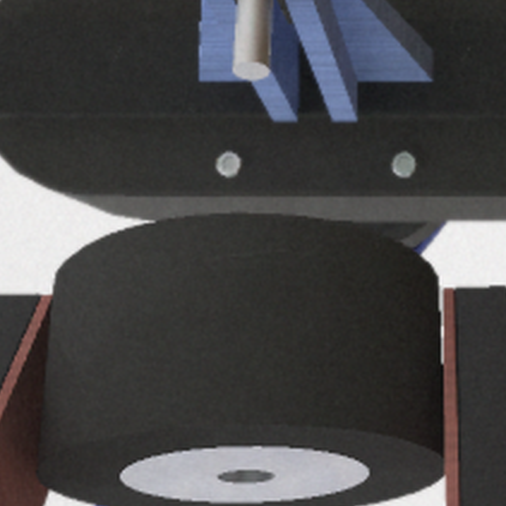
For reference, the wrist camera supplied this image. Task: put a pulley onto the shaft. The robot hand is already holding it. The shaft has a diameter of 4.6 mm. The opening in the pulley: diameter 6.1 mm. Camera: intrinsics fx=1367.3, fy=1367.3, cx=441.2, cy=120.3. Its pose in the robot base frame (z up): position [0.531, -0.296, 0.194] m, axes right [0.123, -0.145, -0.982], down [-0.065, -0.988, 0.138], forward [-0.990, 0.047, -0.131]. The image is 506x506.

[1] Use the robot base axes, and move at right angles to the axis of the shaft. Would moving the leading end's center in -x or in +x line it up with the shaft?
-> -x

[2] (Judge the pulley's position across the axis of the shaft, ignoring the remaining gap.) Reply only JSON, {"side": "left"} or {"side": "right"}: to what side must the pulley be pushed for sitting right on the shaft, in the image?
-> {"side": "left"}

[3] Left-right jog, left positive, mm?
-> 1.3 mm

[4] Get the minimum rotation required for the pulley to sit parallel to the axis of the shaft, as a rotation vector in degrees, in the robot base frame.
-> [-2, -1, 1]

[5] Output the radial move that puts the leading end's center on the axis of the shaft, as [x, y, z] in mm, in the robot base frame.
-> [-3.3, -1.2, 1.6]

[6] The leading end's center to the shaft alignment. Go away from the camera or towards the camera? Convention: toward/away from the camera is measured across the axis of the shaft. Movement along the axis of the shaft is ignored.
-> away

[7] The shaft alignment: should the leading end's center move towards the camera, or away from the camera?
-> away

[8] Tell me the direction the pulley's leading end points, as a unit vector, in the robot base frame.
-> [-0.40, 0.91, -0.14]

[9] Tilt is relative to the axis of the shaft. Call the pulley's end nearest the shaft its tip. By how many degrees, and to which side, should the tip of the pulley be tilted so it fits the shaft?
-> 2° to the right

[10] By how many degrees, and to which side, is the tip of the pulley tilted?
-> 2° to the left

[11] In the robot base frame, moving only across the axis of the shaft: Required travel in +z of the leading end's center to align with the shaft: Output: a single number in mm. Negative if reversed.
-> +1.6

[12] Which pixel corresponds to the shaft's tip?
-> (251, 71)

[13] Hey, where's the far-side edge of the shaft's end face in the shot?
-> (250, 80)

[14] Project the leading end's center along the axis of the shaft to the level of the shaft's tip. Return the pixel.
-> (262, 56)
